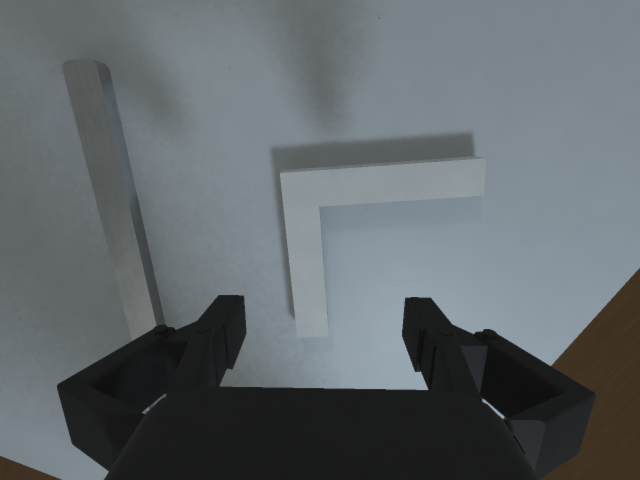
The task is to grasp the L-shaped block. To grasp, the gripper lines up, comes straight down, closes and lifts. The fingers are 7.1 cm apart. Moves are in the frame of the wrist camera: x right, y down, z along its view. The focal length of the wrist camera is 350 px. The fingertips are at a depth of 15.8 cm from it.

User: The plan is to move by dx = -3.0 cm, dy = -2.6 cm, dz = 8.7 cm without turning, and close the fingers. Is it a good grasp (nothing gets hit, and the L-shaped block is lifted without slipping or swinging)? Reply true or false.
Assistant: true
